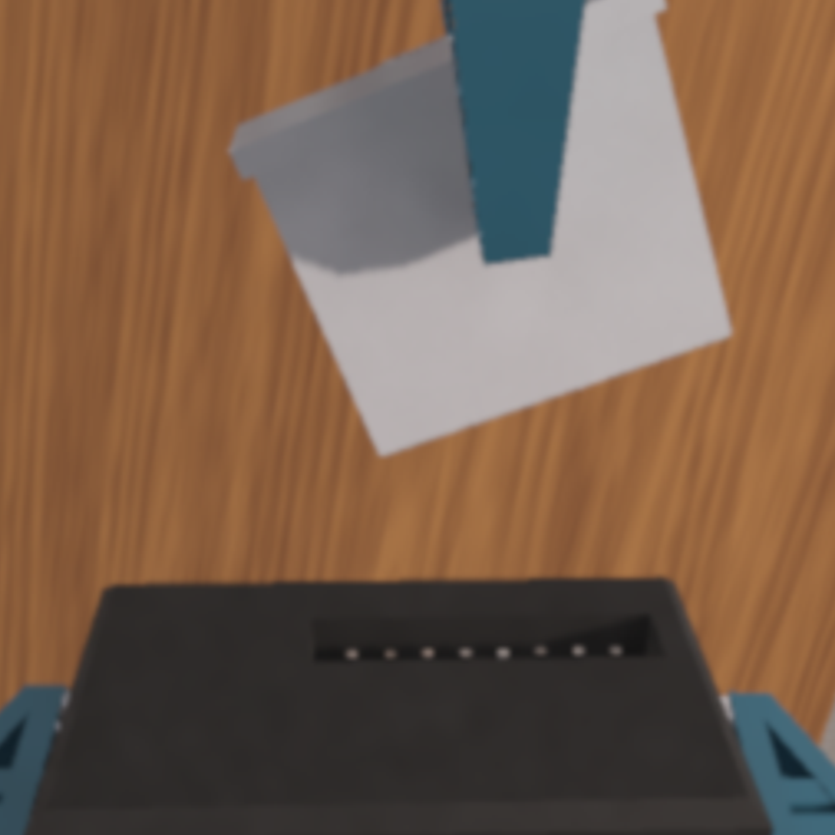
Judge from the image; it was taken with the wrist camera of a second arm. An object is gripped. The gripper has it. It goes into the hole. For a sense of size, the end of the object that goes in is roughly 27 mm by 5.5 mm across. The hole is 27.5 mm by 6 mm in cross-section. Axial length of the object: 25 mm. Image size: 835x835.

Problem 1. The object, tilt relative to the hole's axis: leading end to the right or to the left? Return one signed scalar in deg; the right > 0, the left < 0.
21
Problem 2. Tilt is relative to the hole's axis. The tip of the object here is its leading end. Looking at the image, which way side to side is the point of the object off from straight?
Right
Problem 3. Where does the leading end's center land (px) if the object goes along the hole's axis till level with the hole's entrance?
(532, 590)
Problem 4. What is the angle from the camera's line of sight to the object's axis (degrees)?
63°
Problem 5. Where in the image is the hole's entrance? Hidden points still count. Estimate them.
(485, 636)
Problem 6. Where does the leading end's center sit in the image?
(547, 383)
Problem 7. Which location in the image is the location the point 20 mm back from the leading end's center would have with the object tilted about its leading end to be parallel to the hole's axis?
(568, 102)
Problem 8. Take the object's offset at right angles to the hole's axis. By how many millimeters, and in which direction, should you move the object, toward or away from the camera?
7.3 mm toward the camera
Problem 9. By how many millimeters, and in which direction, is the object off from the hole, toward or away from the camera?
7.3 mm away from the camera
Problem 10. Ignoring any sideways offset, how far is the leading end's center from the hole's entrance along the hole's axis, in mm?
18.5 mm
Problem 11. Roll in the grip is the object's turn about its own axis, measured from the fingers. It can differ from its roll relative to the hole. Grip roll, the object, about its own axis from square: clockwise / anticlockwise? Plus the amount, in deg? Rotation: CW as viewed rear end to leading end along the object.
Anticlockwise, 2°
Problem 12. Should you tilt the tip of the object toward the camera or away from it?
toward
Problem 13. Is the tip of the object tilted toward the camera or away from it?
away
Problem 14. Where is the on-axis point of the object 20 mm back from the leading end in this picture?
(459, 127)
